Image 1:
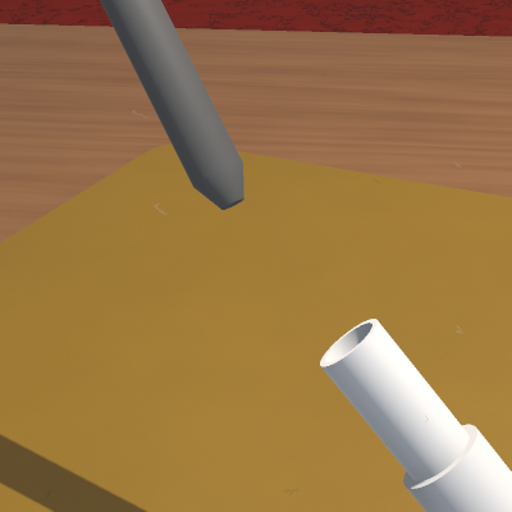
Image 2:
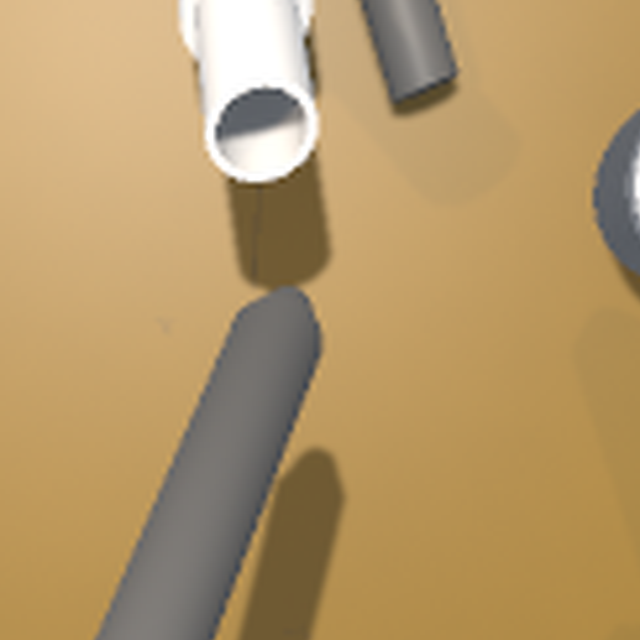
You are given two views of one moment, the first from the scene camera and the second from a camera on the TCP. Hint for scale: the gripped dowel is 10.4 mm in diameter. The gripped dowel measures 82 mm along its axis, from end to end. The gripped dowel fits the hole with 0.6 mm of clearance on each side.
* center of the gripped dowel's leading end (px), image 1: [233, 204]
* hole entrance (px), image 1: [348, 342]
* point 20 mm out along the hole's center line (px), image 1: [283, 262]
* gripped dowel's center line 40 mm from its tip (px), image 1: [139, 17]
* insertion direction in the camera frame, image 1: [0.61, 0.77, 0.16]
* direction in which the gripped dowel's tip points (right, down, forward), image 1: [0.45, 0.89, -0.11]
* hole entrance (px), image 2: [261, 130]
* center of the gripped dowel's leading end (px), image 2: [290, 304]
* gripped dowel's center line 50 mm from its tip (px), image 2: [160, 626]
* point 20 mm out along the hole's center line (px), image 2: [274, 225]
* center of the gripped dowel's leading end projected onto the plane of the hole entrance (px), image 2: [267, 131]
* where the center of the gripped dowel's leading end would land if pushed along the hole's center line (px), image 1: [346, 344]
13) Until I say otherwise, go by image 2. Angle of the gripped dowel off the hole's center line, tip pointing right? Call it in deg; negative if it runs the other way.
19
